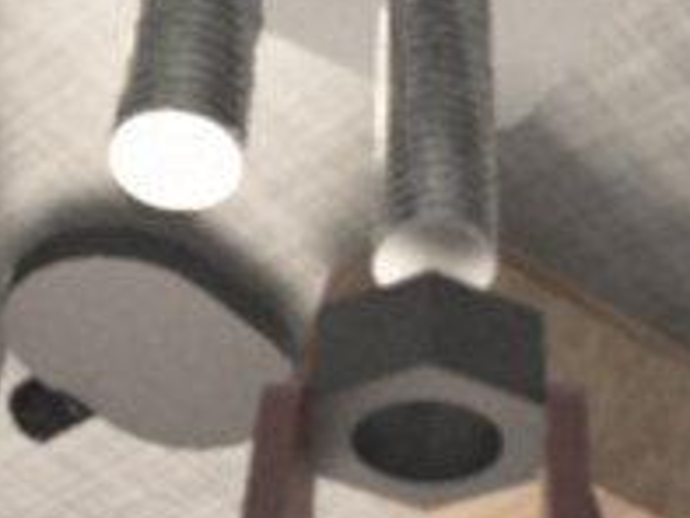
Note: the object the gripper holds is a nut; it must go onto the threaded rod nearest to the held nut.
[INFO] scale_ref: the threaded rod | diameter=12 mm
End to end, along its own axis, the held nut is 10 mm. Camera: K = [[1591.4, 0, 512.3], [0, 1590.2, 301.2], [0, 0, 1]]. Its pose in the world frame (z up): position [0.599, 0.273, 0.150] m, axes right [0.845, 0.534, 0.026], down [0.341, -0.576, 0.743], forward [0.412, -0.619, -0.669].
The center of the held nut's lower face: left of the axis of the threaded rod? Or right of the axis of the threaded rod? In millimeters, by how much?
Left, 0.3 mm
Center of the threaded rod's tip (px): (434, 266)
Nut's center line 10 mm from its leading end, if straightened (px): (430, 437)

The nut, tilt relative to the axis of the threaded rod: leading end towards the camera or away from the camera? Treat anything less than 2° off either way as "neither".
Towards

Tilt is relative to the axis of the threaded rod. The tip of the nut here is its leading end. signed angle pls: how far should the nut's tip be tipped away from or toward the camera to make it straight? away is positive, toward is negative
+3.6°

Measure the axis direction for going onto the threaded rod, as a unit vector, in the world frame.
[0.00, 0.00, -1.00]

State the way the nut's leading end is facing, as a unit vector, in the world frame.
[-0.01, 0.07, -1.00]
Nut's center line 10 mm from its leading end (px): (427, 441)
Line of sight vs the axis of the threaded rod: 46.7°
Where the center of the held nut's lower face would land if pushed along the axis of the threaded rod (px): (432, 256)

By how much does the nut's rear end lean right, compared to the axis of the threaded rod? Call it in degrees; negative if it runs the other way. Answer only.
-1.4
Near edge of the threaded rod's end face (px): (435, 222)
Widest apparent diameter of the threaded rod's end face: 124 px
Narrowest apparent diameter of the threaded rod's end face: 85 px
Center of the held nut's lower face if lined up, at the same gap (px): (434, 355)

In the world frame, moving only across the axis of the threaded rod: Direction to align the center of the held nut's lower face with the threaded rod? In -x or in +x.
+x
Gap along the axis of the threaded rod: 10.7 mm

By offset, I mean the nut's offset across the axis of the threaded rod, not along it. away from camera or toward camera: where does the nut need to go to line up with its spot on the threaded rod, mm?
away from camera, 1.3 mm
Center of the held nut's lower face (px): (431, 345)
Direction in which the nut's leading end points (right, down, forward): [0.00, -0.78, 0.62]
